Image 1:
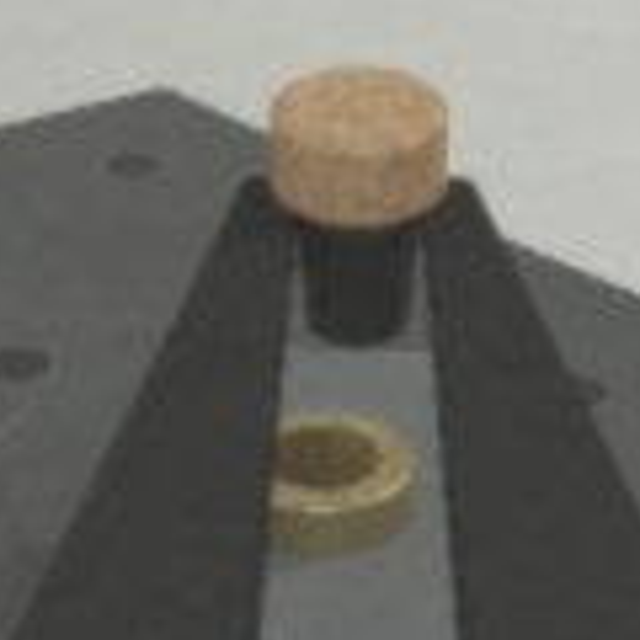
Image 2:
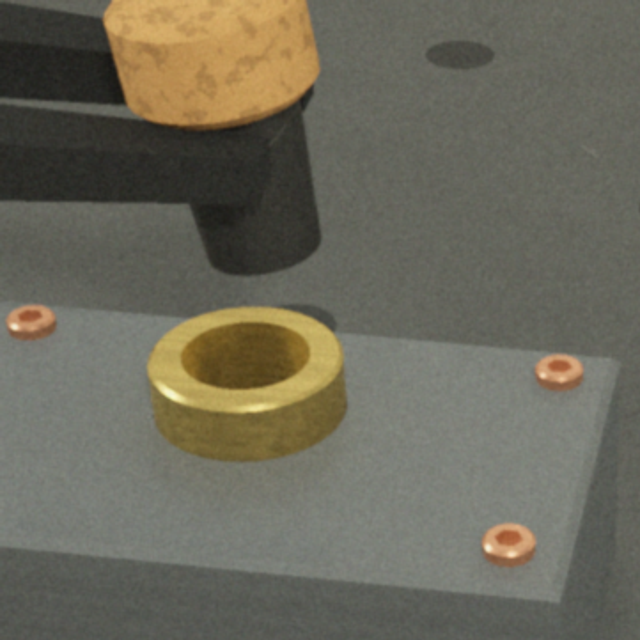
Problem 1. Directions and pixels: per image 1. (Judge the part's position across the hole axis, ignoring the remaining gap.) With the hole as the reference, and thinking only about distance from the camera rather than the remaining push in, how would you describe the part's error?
Further from the camera than the target
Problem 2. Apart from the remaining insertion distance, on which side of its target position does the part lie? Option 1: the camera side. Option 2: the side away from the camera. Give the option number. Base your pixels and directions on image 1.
2
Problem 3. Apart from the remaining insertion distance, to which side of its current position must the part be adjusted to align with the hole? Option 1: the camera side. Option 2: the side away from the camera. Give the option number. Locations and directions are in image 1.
1
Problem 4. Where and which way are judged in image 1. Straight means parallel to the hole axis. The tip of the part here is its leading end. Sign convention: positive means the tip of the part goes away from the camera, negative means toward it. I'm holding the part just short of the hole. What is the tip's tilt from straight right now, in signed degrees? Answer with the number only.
8
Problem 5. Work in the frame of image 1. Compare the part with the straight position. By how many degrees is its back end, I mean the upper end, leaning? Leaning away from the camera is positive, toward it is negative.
-8°
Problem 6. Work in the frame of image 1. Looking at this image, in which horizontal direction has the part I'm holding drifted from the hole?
To the right.
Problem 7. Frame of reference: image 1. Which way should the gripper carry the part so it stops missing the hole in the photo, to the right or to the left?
It should carry it to the left.
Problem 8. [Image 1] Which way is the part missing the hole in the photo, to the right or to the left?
It's missing it to the right.
